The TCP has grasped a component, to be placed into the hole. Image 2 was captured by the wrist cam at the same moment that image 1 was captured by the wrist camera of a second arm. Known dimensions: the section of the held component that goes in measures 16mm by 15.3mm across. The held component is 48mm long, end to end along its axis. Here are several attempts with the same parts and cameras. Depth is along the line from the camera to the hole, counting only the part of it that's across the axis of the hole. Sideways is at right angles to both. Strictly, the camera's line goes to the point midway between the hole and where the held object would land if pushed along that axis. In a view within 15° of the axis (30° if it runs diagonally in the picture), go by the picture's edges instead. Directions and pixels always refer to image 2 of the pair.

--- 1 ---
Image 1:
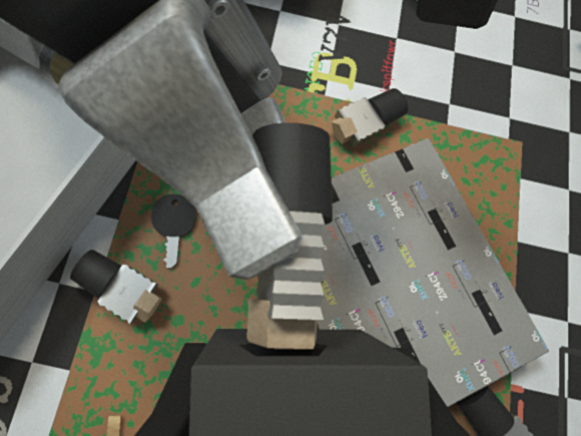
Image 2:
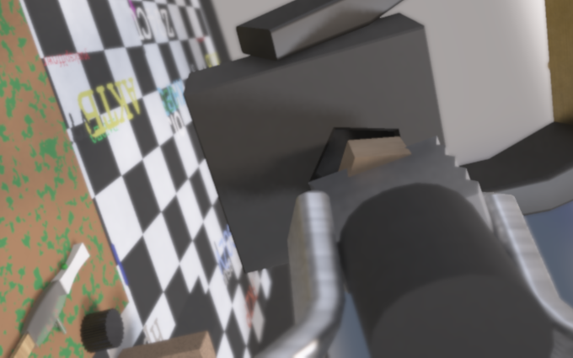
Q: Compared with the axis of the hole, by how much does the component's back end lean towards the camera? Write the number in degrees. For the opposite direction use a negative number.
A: 3
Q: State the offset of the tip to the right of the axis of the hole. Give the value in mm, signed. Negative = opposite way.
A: 2
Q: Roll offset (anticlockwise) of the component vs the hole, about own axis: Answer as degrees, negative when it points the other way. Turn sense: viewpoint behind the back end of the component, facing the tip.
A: 7
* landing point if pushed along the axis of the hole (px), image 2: (371, 166)
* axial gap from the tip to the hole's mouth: 1 mm

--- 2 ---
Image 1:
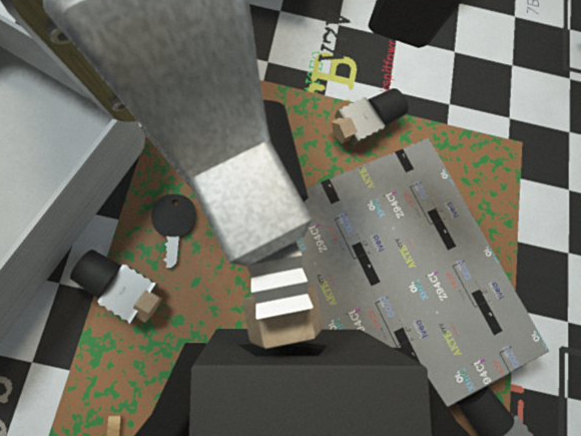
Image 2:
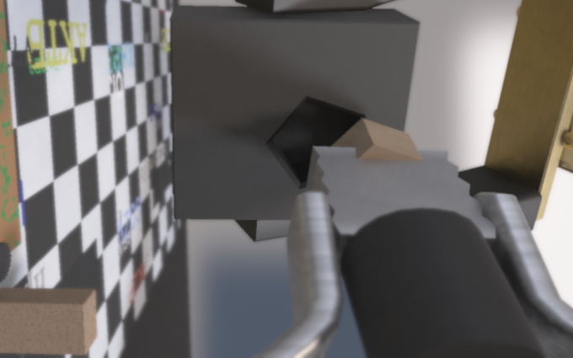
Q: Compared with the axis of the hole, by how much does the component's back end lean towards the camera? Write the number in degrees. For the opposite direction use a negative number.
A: -9
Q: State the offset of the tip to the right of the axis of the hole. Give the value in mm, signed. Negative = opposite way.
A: 8
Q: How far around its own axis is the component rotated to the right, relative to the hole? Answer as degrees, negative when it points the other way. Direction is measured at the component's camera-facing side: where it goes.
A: 1
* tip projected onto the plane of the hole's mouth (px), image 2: (362, 143)
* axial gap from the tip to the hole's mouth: 4 mm

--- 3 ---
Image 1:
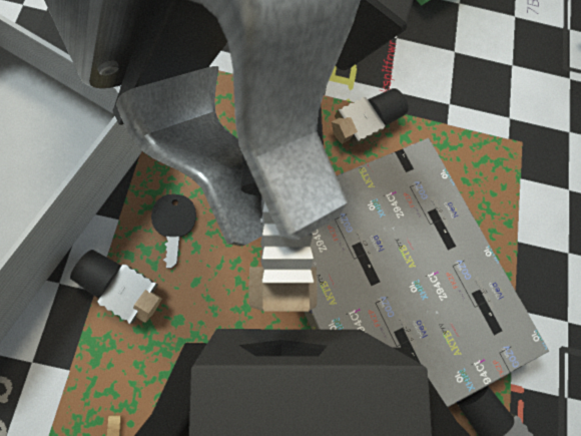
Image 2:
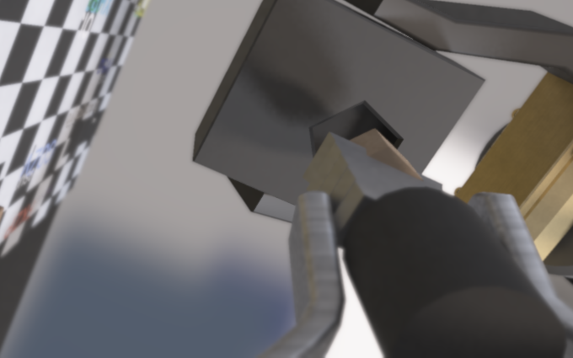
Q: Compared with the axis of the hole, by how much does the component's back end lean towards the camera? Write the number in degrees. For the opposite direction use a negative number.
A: 0
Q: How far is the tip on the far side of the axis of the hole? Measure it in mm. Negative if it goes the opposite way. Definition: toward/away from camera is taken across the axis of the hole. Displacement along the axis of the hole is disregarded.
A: 0
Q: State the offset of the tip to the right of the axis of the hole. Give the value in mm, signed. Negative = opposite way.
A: 0
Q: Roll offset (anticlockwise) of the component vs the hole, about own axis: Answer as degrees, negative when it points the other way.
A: 0
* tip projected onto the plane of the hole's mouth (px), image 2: (353, 147)
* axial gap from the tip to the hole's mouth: 9 mm

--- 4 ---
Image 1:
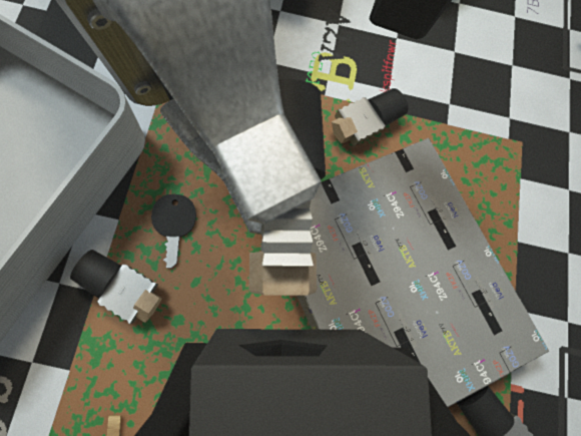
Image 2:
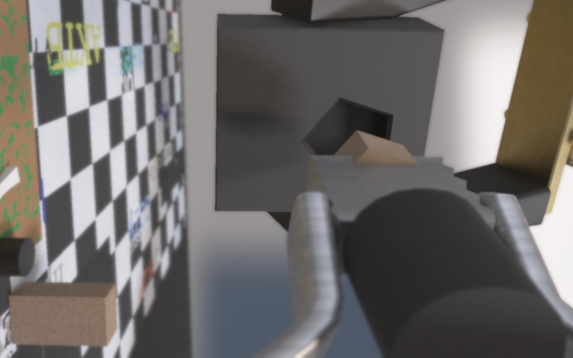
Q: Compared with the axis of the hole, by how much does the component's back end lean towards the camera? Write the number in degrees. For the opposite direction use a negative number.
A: 0
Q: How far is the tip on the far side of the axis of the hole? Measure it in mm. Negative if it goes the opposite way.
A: 0
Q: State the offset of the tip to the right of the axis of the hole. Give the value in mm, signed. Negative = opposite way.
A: 0
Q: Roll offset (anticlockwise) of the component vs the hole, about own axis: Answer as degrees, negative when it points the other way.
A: 0
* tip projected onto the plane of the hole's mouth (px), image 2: (350, 141)
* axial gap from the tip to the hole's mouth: 12 mm

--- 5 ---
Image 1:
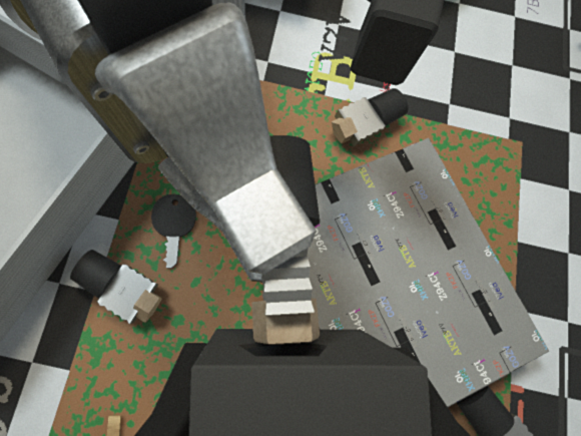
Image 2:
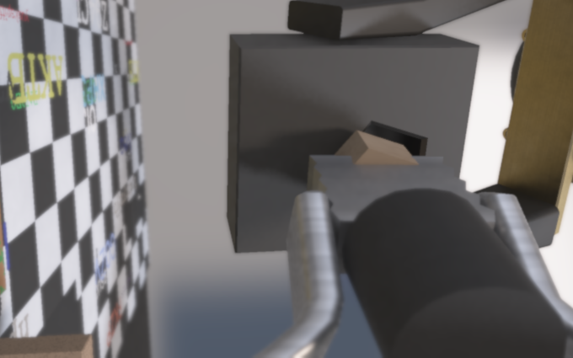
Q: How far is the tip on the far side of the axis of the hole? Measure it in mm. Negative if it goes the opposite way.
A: -4
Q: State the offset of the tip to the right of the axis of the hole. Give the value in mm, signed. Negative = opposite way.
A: -2
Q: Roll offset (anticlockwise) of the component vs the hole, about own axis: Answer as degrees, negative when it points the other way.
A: 0
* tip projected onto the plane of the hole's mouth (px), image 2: (363, 164)
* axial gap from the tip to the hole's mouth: 1 mm
